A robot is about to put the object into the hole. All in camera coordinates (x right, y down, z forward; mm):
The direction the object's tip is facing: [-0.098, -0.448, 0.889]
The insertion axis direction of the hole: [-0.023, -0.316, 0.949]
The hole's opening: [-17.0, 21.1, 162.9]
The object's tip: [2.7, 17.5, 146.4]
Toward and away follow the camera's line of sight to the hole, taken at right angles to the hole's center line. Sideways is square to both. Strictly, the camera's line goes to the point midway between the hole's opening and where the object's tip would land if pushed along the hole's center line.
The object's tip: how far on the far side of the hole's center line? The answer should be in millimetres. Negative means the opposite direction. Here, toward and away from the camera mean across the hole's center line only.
-10
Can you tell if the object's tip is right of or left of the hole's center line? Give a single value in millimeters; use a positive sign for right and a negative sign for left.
19
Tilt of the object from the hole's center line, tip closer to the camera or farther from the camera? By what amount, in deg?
8° closer
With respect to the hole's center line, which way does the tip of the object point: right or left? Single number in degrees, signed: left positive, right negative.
5
